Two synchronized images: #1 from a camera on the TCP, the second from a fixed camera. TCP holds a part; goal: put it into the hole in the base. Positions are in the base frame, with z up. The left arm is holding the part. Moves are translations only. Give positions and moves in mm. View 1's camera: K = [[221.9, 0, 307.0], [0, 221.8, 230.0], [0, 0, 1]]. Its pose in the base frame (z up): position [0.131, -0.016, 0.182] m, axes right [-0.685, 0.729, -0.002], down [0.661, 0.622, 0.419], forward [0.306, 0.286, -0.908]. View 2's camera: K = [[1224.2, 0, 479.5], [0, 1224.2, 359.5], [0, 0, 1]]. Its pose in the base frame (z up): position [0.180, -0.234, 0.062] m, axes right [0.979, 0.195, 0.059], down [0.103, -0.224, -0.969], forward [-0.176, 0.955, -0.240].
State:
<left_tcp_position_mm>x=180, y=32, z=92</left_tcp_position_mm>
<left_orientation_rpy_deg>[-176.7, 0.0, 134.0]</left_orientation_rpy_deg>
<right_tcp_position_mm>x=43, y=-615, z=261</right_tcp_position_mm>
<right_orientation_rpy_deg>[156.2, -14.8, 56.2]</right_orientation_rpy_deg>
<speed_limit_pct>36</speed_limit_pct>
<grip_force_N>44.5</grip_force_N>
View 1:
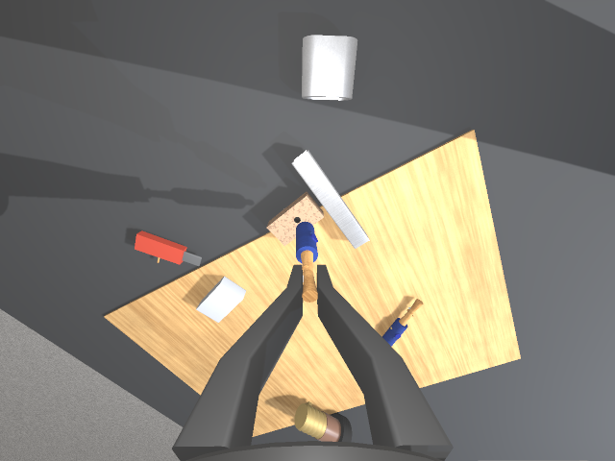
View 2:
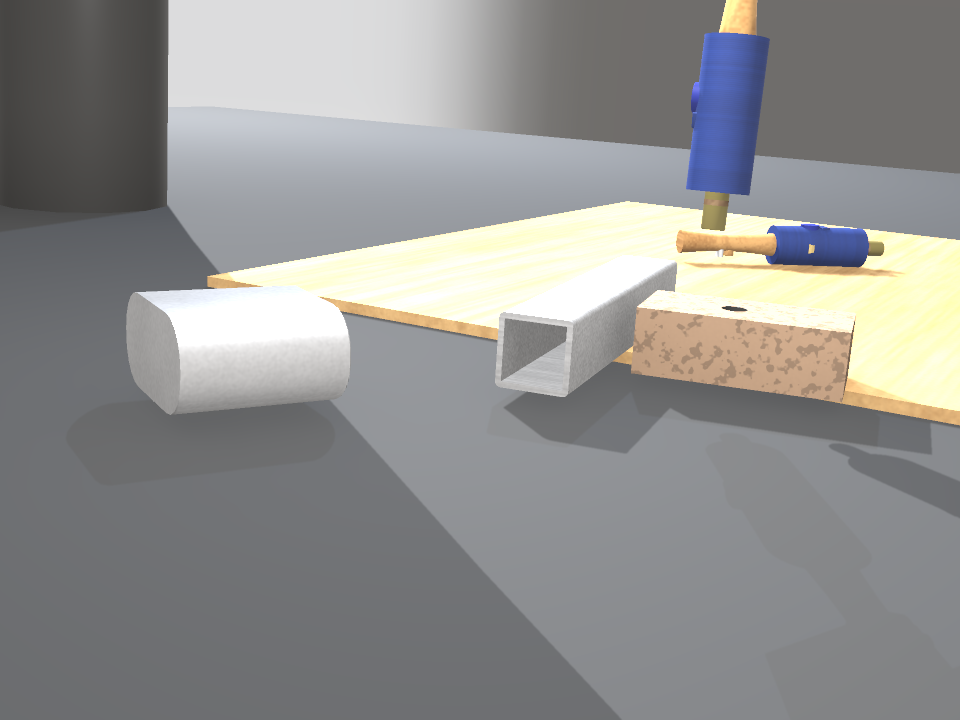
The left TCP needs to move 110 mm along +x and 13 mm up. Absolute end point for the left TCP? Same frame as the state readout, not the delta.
x=290, y=32, z=105
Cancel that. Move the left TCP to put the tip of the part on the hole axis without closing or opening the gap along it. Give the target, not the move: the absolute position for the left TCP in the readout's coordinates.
x=186, y=29, z=92
